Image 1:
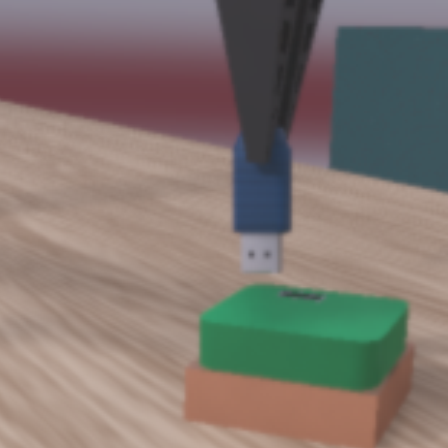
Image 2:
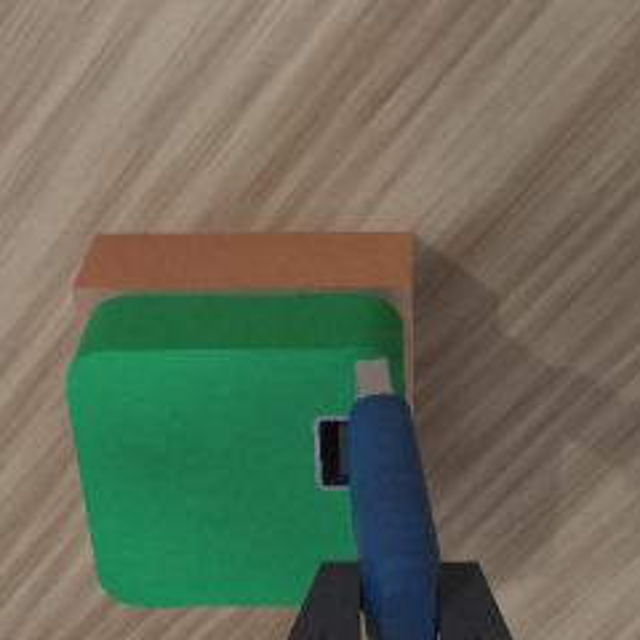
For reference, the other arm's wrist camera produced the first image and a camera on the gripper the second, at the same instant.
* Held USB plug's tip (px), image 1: [262, 272]
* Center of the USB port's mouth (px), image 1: [301, 295]
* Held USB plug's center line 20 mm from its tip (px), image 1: [261, 206]
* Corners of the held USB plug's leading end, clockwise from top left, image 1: [241, 272], [246, 271], [282, 272], [278, 273]
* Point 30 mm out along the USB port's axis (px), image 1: [306, 194]
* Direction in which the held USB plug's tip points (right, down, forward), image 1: [0.01, 0.98, 0.19]
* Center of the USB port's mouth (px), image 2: [337, 453]
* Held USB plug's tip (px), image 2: [371, 395]
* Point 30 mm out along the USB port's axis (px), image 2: [326, 622]
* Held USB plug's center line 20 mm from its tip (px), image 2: [386, 490]
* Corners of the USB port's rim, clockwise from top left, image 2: [318, 420], [354, 420], [356, 485], [321, 486]
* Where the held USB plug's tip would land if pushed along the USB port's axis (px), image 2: [372, 375]
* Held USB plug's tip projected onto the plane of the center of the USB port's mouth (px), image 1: [261, 286]

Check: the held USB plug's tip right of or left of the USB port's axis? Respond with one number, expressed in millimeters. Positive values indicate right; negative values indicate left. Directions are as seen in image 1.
-12.3

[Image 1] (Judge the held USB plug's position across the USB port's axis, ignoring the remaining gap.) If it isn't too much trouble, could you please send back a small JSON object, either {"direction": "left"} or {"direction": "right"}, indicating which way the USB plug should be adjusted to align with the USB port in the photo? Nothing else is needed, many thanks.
{"direction": "right"}

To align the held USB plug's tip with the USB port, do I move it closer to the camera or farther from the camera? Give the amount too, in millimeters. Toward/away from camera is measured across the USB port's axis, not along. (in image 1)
9.5 mm closer

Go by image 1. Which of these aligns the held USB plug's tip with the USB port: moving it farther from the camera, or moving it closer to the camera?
Closer

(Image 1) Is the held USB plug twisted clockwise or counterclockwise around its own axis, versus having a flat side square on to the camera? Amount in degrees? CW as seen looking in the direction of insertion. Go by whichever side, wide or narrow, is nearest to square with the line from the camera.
Can't tell exactly from this view: probably between 31° clockwise and 4° counterclockwise. A closer look or another angle would help.

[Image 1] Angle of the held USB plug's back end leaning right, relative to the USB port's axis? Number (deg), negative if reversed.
-2

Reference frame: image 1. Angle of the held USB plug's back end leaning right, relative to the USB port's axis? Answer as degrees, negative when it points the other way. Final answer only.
-2

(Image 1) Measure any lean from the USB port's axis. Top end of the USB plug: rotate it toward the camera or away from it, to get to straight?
Toward

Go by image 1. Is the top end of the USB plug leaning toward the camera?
No

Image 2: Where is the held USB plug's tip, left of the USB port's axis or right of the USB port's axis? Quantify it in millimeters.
4.4 mm right

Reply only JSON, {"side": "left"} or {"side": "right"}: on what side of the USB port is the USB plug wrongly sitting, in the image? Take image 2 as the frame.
{"side": "right"}

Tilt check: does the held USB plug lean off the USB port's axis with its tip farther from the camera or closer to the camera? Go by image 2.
Farther

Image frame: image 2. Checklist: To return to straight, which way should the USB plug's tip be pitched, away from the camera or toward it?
The tip should be pitched 5° toward the camera.
